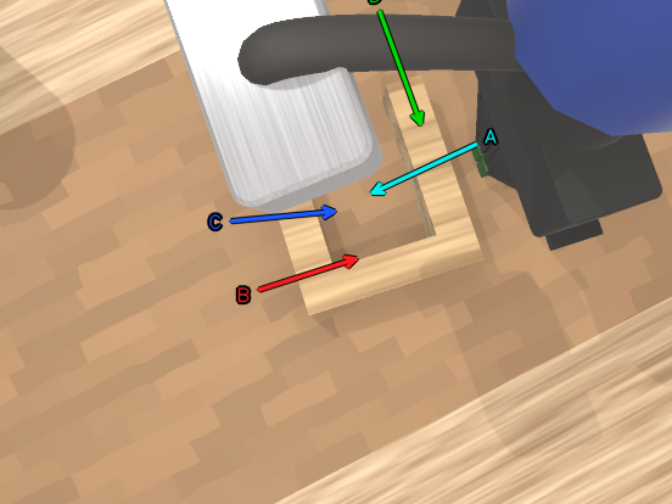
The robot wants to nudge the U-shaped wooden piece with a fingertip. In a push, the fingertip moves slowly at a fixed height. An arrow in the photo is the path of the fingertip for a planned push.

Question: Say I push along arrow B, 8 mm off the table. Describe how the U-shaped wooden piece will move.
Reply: It slides, and turns counterclockwise by about 10° (seen from above).
